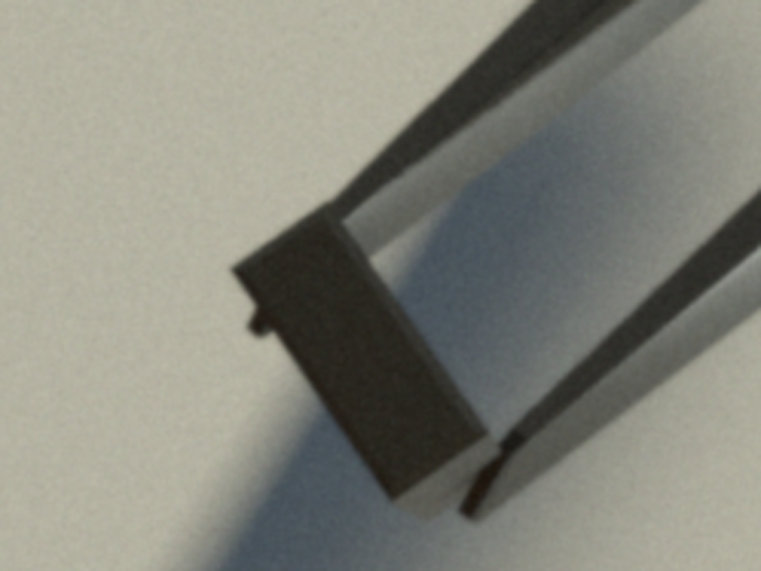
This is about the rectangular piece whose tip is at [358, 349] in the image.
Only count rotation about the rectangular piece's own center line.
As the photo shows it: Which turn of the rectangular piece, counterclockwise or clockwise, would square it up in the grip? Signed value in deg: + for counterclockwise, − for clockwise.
+14
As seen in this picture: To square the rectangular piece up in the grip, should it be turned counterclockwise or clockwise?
Counterclockwise
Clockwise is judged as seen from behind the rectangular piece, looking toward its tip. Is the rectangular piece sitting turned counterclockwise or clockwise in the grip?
Counterclockwise
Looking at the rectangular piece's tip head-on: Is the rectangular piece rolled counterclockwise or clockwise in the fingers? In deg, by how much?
14° clockwise
